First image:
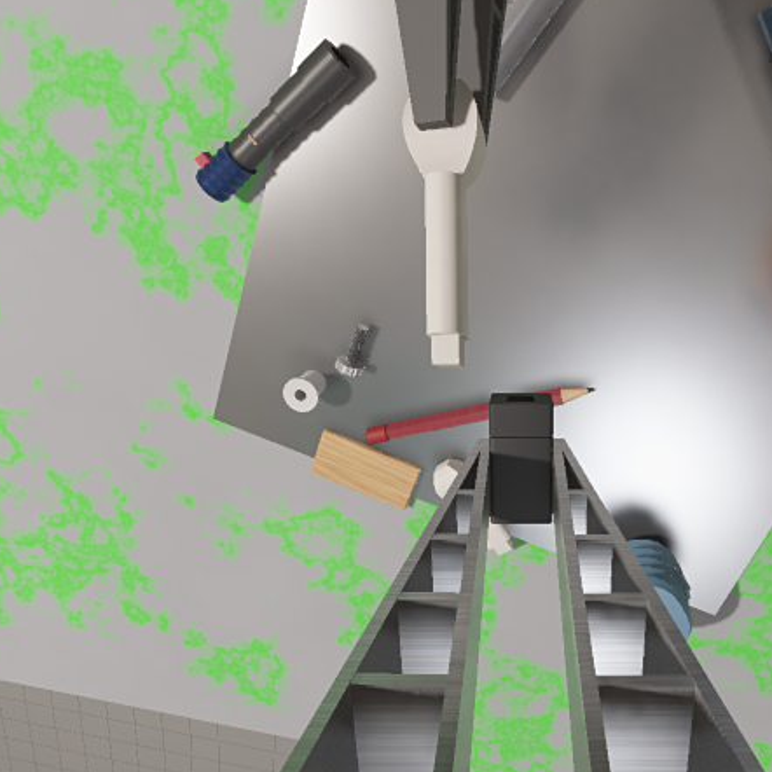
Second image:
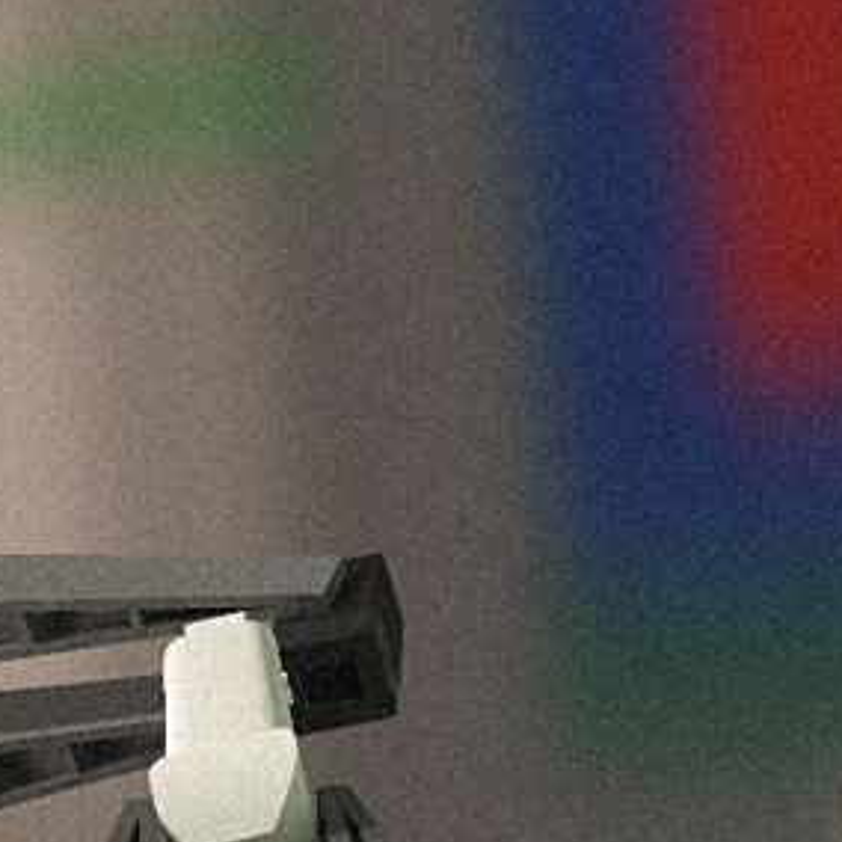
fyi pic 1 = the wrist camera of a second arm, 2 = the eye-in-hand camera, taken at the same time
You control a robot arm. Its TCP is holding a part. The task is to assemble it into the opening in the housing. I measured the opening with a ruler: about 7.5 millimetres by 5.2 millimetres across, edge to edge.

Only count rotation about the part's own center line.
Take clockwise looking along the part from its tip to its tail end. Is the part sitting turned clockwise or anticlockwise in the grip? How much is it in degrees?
Clockwise, 11 degrees
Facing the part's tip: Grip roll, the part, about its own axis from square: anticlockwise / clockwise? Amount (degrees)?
Clockwise, 11 degrees
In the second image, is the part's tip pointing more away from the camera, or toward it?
Away
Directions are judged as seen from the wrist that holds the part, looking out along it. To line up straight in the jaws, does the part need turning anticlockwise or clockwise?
Clockwise
